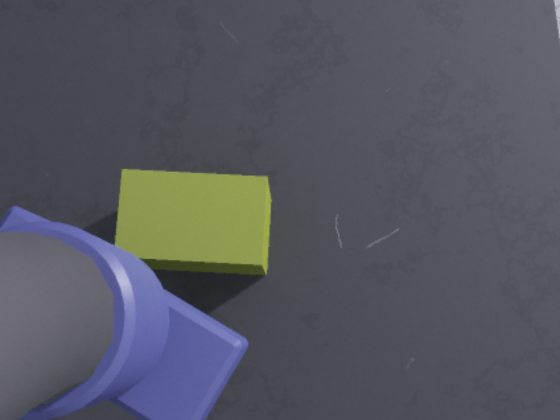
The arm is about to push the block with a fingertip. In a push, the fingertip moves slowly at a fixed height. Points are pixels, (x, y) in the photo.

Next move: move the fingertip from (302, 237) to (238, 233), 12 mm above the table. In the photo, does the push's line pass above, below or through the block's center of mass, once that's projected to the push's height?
Through it

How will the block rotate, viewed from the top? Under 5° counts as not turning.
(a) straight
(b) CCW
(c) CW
a
